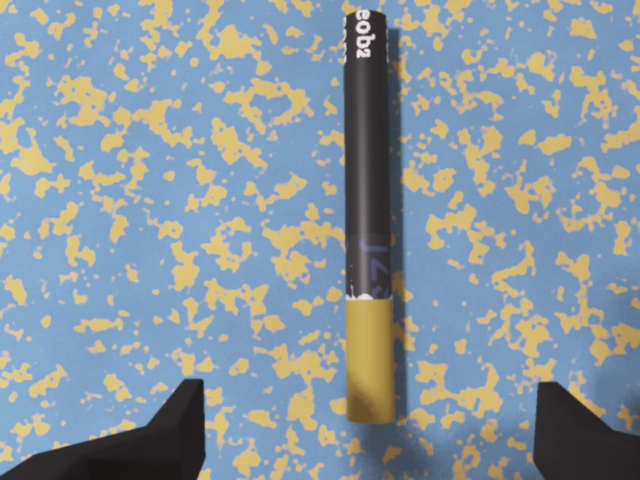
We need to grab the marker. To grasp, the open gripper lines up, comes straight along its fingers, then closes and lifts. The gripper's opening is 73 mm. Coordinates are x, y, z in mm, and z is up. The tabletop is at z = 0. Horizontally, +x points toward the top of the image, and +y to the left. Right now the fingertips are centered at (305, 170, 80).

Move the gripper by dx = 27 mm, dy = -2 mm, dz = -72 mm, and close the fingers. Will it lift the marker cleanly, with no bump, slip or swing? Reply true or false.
true

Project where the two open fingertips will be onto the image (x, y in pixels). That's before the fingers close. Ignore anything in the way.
(254, 301) and (467, 302)

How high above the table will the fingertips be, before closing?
8 mm
